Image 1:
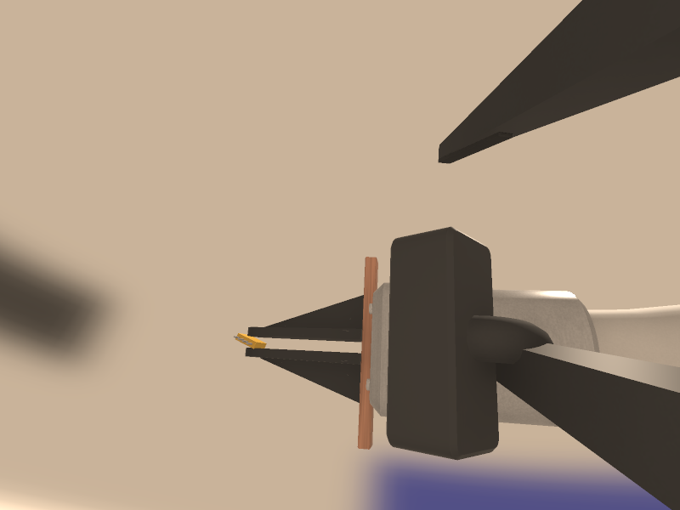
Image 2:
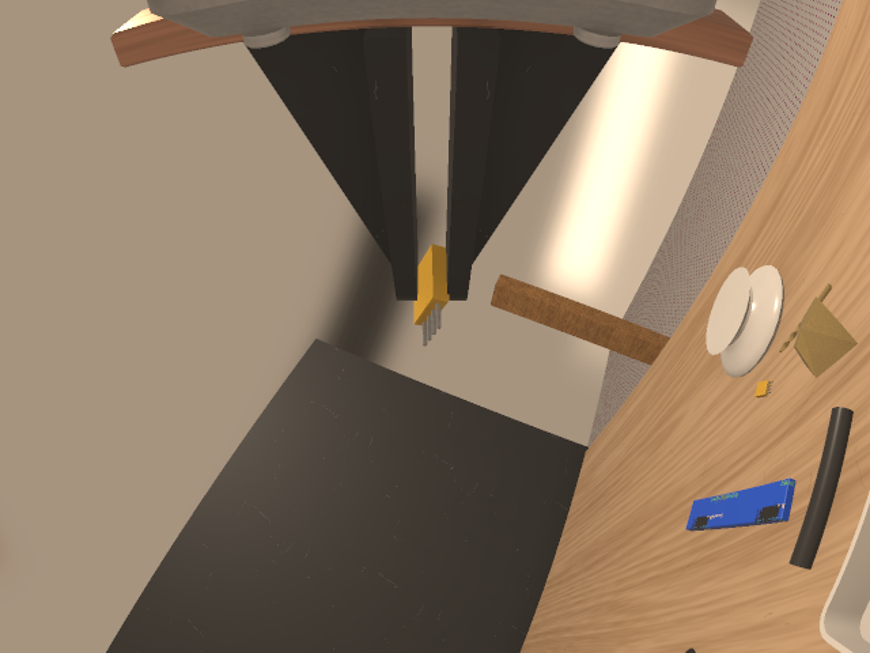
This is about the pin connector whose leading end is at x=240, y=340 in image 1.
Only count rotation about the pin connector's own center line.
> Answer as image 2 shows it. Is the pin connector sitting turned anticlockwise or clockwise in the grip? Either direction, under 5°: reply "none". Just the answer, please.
clockwise
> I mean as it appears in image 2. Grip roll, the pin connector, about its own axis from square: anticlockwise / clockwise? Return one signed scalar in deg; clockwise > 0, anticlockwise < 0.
+22
